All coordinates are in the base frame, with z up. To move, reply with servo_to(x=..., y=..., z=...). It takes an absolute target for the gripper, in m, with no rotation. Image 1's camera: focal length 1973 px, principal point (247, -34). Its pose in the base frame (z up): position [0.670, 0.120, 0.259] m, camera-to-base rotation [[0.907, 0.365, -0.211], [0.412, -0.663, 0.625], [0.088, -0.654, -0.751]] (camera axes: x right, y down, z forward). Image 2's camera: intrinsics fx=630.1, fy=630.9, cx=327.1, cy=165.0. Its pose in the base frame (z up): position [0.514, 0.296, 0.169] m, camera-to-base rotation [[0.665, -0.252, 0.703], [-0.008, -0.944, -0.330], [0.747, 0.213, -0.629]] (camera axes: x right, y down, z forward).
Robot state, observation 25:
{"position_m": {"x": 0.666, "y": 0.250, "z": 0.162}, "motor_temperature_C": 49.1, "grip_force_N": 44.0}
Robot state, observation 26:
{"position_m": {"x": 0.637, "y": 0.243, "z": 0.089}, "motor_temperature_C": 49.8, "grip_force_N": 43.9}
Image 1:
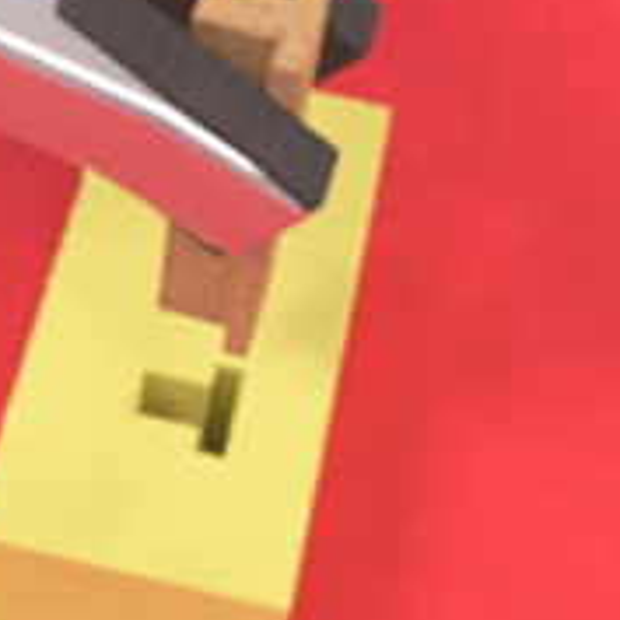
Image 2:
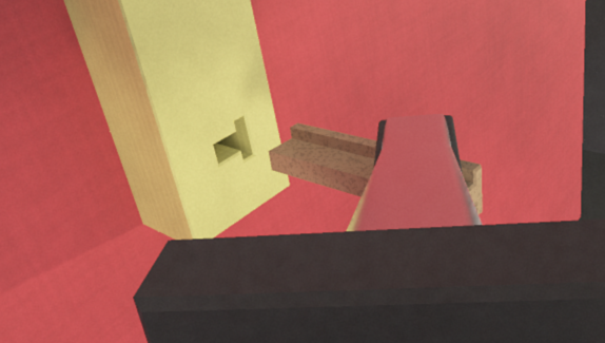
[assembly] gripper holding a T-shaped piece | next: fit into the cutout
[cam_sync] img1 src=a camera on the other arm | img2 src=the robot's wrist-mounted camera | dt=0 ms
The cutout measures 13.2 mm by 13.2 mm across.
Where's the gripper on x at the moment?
0.637 m
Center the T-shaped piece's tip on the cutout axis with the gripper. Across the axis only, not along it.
servo_to(x=0.636, y=0.241, z=0.089)
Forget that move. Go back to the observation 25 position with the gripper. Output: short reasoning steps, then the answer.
Now at {"x": 0.637, "y": 0.243, "z": 0.089}
Move by {"x": 0.029, "y": 0.007, "z": 0.073}
x: 0.637 + 0.029 = 0.666
y: 0.243 + 0.007 = 0.250
z: 0.089 + 0.073 = 0.162
Answer: servo_to(x=0.666, y=0.250, z=0.162)
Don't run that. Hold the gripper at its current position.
servo_to(x=0.637, y=0.243, z=0.089)
